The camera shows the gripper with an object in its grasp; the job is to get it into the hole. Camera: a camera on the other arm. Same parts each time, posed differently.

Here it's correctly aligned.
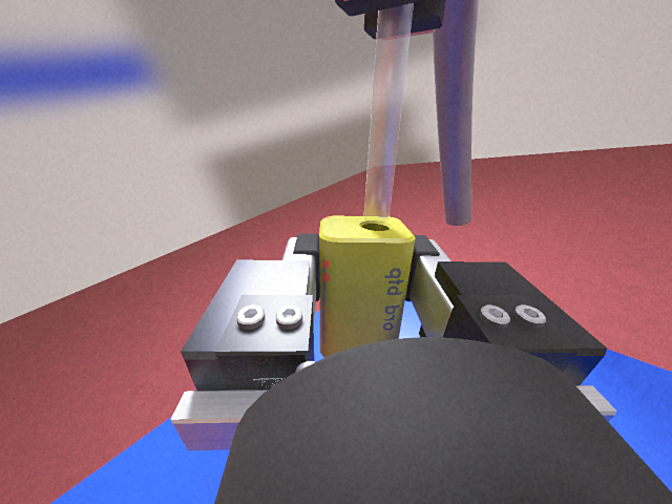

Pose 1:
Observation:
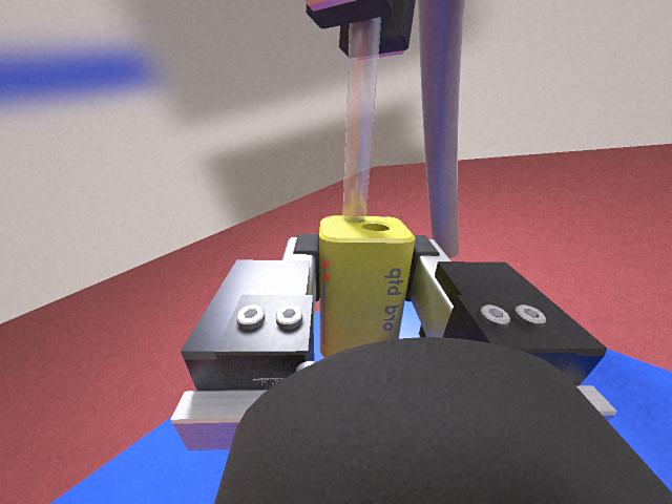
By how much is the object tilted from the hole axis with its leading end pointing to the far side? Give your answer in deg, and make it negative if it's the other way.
0

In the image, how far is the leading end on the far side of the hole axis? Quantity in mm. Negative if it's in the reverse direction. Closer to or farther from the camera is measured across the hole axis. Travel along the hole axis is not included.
6
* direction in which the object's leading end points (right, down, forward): [-0.03, 0.92, 0.40]
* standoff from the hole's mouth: 0 mm

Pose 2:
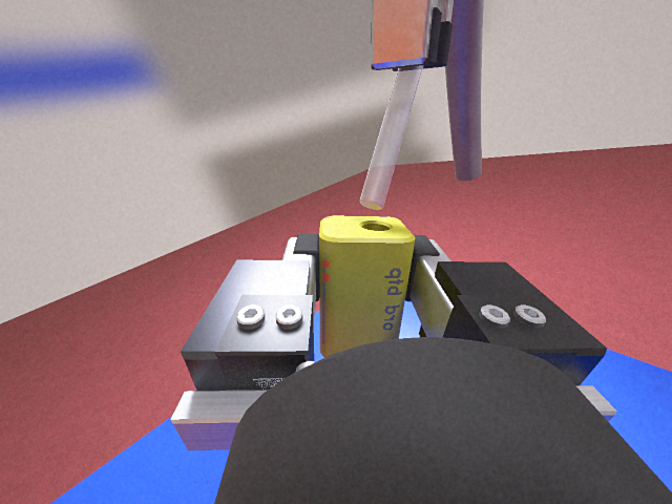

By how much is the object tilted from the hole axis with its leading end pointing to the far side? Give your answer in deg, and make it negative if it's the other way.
-30

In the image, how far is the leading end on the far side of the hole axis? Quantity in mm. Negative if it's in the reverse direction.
4
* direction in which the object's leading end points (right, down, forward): [-0.28, 0.96, -0.08]
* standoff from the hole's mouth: 7 mm

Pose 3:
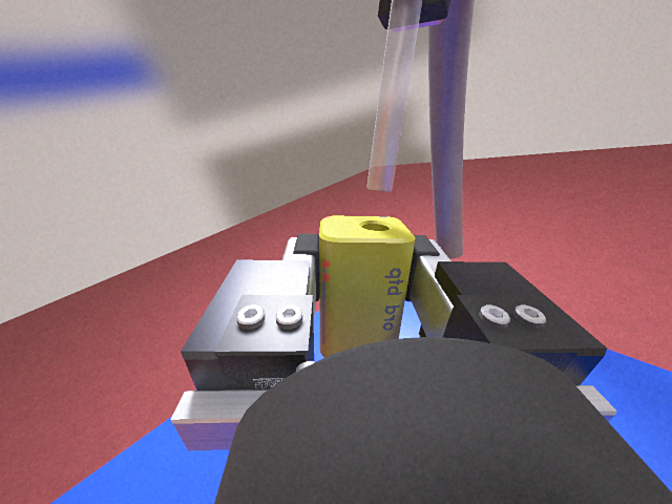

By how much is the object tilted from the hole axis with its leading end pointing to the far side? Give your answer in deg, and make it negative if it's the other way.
-9

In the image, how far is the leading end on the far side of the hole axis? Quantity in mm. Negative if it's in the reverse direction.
5
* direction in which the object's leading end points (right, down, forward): [-0.11, 0.96, 0.26]
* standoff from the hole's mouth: 13 mm

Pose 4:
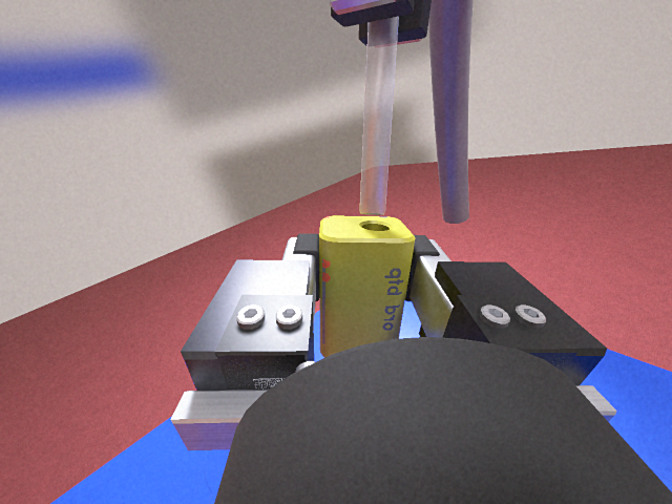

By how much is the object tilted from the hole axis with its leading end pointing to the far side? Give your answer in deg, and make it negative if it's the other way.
-11

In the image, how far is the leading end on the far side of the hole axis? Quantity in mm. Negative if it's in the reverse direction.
-1
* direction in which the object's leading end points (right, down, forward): [-0.03, 0.98, 0.21]
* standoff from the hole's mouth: 5 mm

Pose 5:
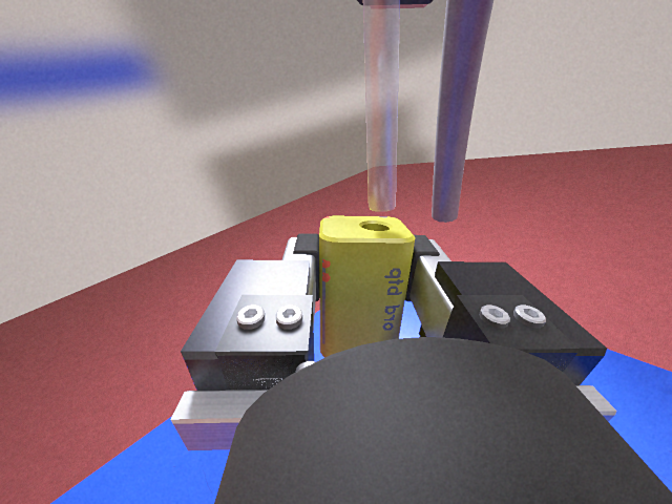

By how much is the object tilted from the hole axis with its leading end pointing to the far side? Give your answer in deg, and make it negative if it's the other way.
2

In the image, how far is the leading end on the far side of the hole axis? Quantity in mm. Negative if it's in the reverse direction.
-4
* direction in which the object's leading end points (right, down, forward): [0.08, 0.91, 0.41]
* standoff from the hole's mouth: 8 mm

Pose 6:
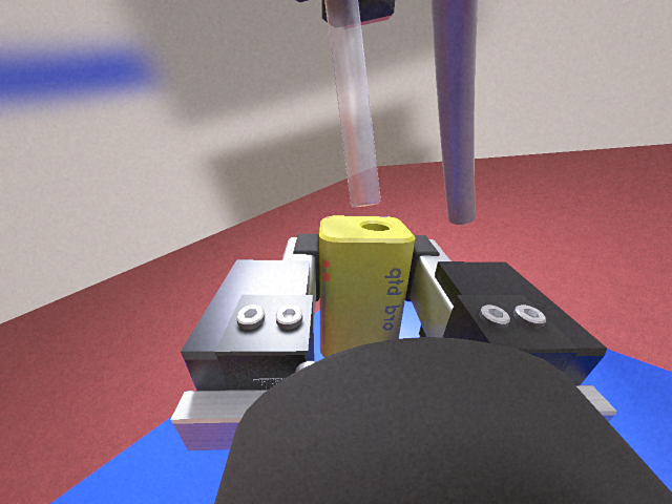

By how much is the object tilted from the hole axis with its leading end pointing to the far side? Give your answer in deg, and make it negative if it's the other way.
-16

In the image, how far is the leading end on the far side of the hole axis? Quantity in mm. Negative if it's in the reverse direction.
-14
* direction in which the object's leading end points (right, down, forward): [0.13, 0.99, 0.10]
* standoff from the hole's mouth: 11 mm

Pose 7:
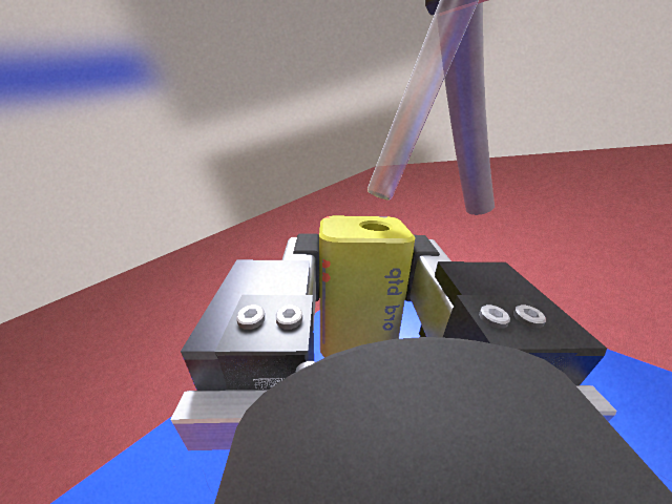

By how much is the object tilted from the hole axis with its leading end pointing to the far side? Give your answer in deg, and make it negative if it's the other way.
0

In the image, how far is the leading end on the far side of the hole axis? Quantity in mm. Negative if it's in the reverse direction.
0
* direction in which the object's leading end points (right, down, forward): [-0.31, 0.85, 0.43]
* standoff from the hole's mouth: 12 mm
